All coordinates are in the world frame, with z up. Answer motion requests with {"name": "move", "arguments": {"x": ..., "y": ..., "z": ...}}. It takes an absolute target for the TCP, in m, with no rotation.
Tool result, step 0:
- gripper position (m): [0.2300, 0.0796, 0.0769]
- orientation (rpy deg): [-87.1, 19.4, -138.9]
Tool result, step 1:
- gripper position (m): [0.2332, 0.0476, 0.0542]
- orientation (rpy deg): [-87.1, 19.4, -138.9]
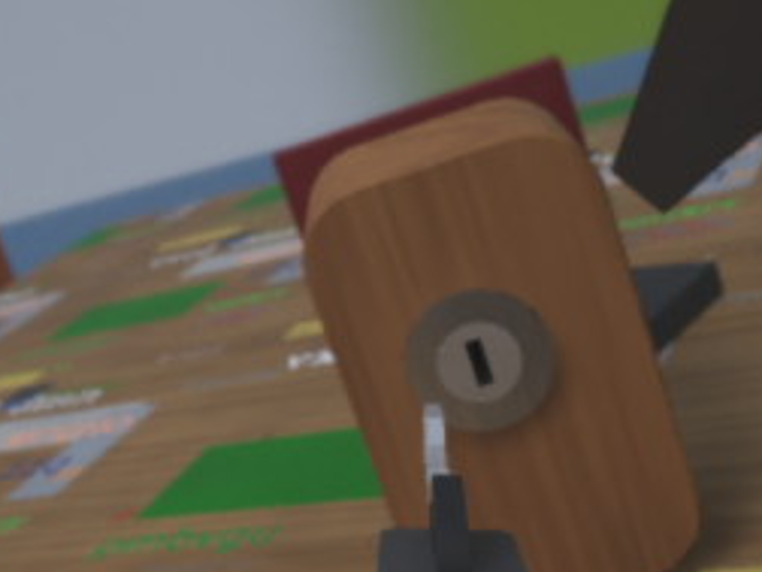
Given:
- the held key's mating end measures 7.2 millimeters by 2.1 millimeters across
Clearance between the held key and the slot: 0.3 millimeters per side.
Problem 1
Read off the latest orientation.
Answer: [-87.1, 19.4, -138.9]

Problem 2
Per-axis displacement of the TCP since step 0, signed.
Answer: [0.0032, -0.0320, -0.0227]

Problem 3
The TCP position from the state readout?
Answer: [0.2332, 0.0476, 0.0542]
